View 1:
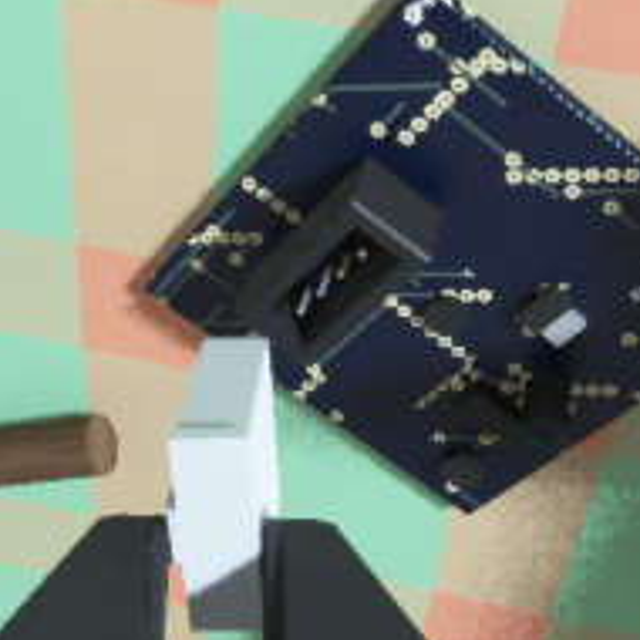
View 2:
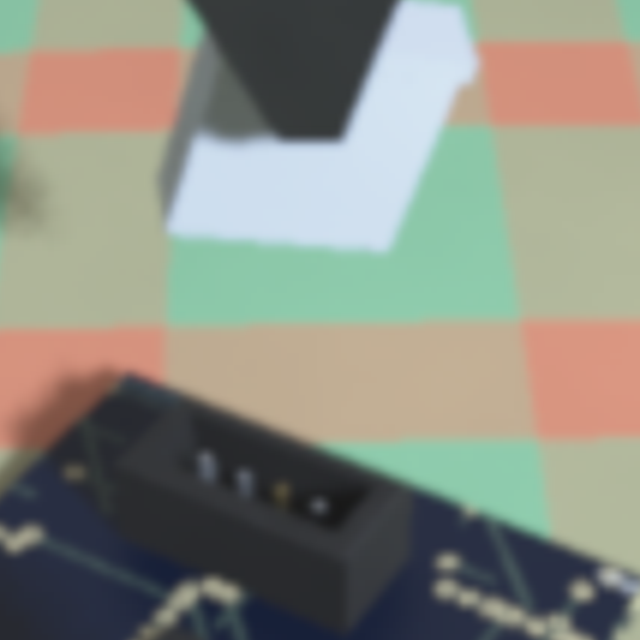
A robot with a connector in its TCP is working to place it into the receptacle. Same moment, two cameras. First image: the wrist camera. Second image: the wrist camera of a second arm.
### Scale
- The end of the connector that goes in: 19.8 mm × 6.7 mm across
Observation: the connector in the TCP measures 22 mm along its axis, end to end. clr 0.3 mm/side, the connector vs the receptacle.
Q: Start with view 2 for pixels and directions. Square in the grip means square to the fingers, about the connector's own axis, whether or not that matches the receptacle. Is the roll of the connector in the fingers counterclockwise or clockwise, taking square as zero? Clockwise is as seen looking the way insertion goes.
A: Counterclockwise
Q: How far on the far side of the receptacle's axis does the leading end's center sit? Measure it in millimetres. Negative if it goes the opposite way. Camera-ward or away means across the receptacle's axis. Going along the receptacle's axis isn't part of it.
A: 4.2
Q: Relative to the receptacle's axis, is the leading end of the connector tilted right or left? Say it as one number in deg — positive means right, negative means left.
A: -16
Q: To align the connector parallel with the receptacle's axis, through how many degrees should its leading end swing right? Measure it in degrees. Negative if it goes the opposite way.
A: 16
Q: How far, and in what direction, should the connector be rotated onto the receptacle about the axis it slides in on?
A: 42 degrees clockwise
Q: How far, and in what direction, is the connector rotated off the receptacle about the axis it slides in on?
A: 42 degrees counterclockwise
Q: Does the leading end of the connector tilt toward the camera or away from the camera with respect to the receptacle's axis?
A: Away
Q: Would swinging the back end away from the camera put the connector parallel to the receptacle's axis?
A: Yes
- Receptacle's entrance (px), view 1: (327, 291)
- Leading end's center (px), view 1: (243, 420)
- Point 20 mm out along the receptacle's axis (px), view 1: (291, 401)
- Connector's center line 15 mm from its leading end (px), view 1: (227, 496)
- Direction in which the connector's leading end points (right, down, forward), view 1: [0.09, -0.46, 0.88]
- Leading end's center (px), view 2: (271, 217)
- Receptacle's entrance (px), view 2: (261, 470)
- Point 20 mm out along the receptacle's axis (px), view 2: (256, 299)
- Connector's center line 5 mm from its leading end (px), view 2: (286, 175)
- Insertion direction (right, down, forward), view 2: [0.02, 0.71, 0.70]
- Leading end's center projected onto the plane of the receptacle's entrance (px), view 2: (277, 439)
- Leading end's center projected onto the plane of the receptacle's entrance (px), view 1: (295, 275)
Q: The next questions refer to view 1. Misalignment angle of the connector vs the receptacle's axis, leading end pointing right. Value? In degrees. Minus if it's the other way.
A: -4
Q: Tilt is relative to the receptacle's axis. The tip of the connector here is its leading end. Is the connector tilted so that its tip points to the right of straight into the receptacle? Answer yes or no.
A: no
